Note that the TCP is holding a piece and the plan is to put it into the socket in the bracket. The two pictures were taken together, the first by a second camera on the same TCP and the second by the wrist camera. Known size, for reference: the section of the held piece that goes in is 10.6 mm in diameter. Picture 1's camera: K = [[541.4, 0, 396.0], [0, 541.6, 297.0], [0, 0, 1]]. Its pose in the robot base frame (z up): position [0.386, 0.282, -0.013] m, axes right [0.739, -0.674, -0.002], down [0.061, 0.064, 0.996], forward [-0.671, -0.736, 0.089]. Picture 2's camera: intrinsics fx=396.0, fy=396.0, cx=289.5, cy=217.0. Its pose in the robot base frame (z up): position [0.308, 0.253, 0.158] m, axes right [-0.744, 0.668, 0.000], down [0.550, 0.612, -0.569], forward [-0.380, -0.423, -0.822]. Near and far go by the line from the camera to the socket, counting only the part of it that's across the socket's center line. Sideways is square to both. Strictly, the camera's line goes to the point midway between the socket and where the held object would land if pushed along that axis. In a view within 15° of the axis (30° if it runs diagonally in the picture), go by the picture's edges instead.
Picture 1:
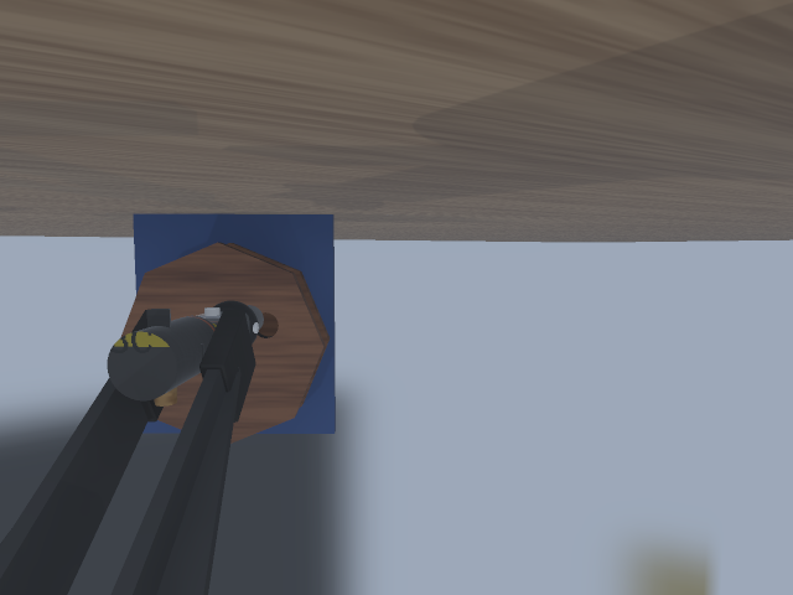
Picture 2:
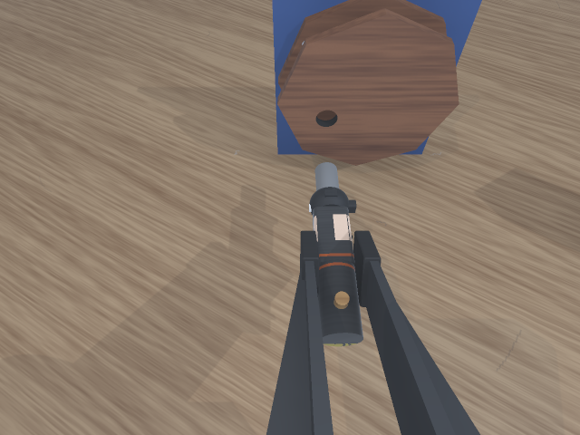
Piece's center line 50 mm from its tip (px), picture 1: (198, 341)
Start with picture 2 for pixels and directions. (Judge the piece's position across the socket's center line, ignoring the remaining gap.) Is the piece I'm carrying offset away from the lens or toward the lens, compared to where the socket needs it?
It's offset away from the lens.
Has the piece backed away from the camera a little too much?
Yes
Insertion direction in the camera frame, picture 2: [0.00, -0.82, 0.57]
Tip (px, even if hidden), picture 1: (250, 319)
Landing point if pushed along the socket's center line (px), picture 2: (323, 128)
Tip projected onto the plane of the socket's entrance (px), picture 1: (268, 310)
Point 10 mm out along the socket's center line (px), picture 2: (327, 132)
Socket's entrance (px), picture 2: (326, 118)
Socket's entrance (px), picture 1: (265, 325)
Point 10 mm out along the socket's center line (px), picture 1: (259, 328)
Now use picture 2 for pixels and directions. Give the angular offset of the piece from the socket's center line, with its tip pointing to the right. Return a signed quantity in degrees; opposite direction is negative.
-1
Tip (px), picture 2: (325, 169)
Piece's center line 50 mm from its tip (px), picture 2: (334, 260)
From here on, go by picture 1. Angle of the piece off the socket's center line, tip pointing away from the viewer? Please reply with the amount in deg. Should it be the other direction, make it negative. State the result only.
-1
